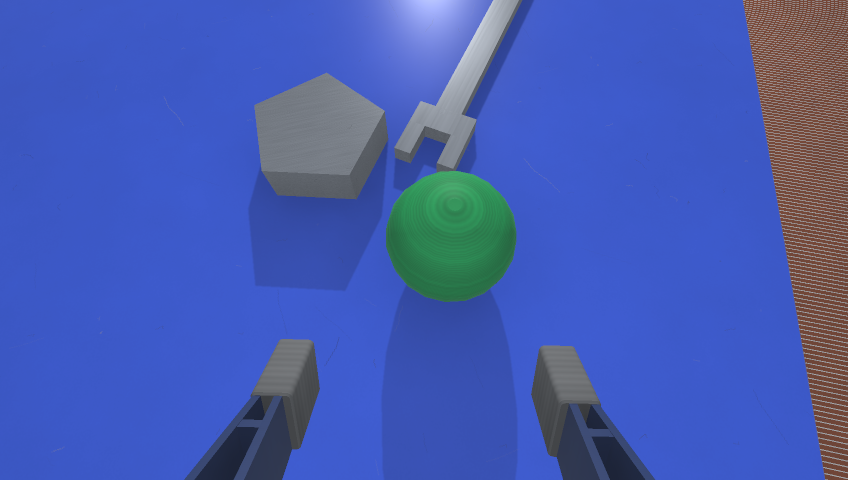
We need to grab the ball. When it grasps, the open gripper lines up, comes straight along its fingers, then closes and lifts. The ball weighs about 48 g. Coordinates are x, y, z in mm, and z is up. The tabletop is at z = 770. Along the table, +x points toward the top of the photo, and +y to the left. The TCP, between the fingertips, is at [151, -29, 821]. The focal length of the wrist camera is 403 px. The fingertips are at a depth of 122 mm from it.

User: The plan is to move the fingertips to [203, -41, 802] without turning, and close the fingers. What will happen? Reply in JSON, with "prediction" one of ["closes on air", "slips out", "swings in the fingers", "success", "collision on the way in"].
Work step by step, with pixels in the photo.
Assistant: Open fingertips: [371, 236] and [536, 240]
Their height above the table: 32 mm
Way in: clear.
The fingers overlap it by 21 mm from their tips.
Width at the pads: 50 mm
Once gripped, the pads press on it about 15° from head-on.
Weight: about 48 g
Center of mass: [450, 236]
The pads can hold that.
Answer: {"prediction": "success"}

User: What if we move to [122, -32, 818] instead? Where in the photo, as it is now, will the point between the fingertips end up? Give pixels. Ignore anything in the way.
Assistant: [433, 477]

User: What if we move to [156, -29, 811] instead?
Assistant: [425, 356]

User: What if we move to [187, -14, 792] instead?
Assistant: [387, 285]

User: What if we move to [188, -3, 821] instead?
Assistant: [346, 257]
